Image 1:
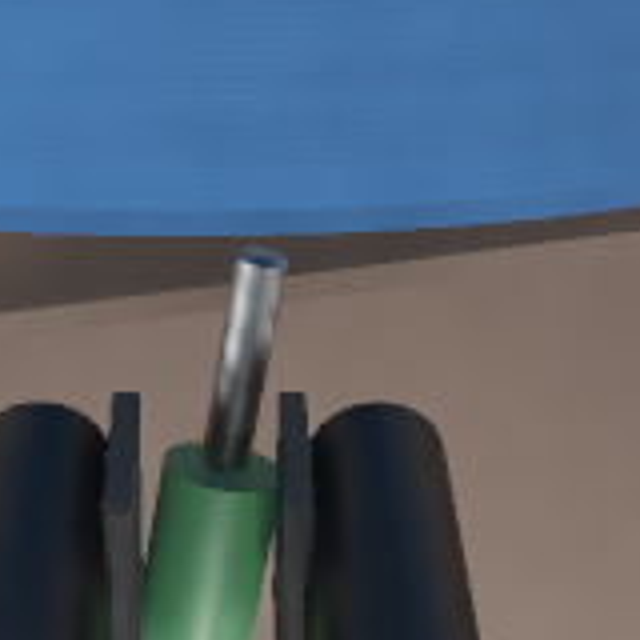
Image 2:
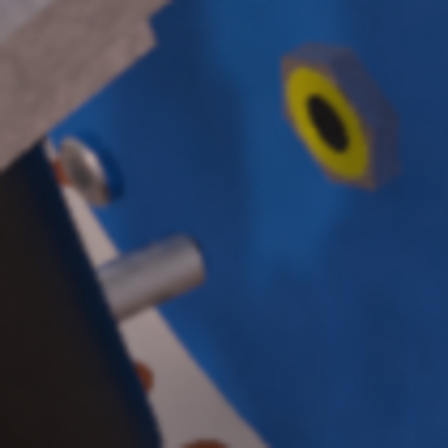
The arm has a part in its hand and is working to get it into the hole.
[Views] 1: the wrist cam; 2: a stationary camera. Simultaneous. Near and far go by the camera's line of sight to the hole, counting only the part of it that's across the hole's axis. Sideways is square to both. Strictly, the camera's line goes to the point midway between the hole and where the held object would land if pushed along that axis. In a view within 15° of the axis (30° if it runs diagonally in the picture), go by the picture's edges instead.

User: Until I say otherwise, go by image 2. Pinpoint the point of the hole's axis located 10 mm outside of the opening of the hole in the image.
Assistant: (210,194)

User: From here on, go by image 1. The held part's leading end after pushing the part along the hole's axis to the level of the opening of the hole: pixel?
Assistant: (266,90)

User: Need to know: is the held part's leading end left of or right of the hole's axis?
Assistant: Right

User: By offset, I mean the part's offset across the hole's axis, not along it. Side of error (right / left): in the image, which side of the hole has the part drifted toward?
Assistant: Right

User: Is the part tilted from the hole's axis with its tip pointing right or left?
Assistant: Right

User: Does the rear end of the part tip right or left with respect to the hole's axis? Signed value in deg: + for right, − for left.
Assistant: -9

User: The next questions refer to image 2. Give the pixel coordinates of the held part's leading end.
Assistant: (197,252)

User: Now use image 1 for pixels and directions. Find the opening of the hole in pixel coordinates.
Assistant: (251,98)

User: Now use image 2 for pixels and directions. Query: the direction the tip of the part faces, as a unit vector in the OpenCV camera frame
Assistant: [0.85, -0.35, 0.39]

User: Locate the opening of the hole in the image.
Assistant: (327,123)

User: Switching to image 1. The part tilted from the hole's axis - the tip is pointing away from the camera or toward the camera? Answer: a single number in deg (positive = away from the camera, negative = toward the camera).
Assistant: -1

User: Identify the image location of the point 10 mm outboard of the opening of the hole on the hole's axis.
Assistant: (250,234)

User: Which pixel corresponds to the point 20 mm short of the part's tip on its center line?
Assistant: (219,489)

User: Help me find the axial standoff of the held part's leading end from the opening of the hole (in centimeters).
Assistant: 1.2

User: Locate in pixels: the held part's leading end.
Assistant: (263,252)

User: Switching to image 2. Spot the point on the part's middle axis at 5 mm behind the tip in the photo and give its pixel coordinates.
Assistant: (130,284)

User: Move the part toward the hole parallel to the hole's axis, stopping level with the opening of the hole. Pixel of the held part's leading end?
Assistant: (340,164)

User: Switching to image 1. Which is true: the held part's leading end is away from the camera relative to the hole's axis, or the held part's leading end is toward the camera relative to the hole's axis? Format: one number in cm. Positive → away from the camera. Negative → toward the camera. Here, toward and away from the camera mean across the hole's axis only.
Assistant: 0.3

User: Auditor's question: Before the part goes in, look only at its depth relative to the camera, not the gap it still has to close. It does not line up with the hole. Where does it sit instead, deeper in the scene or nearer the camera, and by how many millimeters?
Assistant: Deeper in the scene, 3 mm

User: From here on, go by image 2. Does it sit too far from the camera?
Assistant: Yes.

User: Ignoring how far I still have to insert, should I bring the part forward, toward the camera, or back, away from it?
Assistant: I should bring it forward.

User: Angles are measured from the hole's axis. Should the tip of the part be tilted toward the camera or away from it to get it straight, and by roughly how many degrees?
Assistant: Away from the camera, 7°
